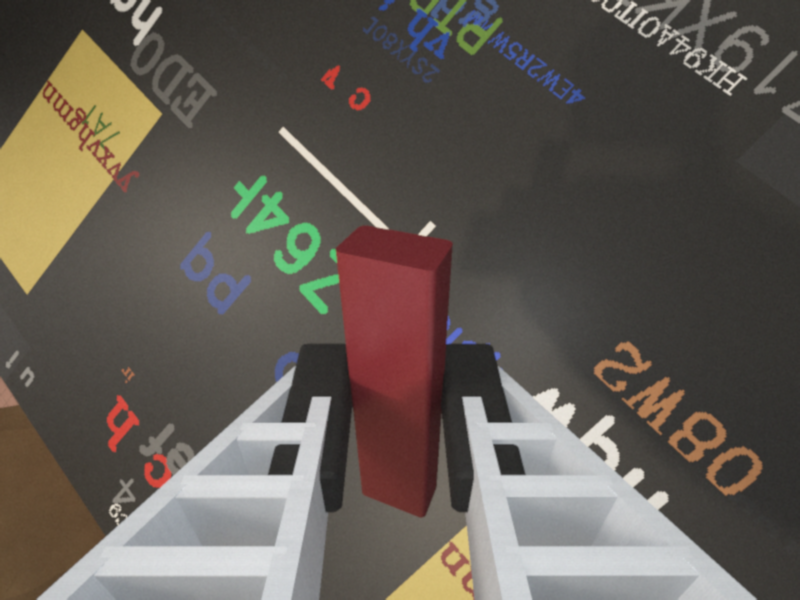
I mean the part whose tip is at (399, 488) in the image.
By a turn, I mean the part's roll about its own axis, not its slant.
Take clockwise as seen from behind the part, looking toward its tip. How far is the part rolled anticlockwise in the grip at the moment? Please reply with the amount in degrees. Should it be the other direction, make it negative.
-23
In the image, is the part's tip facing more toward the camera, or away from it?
away
